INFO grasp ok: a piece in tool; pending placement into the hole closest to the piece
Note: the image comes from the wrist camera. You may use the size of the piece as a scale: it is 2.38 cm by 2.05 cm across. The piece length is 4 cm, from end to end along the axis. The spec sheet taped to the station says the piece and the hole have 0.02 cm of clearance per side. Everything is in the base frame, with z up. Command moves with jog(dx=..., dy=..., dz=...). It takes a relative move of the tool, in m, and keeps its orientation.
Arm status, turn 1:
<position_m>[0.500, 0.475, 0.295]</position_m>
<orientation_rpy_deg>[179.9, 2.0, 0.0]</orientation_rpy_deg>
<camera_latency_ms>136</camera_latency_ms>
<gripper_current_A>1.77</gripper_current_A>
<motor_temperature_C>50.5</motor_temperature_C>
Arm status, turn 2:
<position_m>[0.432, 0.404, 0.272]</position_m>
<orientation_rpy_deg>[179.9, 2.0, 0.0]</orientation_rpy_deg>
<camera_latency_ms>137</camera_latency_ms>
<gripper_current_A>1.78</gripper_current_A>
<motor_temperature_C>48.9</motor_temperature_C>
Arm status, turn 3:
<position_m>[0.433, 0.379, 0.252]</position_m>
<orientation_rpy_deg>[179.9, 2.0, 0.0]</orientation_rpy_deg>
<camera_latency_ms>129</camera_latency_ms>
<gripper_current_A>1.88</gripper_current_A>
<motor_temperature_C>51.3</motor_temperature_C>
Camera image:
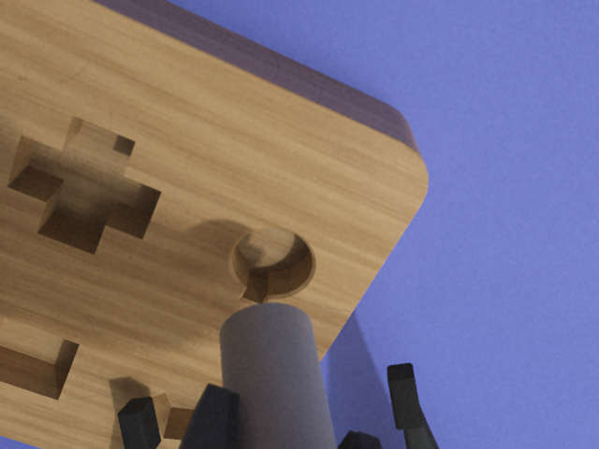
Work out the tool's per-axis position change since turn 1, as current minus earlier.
[-0.067, -0.096, -0.043]
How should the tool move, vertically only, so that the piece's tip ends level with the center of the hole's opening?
jog(dx=0.000, dy=0.000, dz=-0.027)
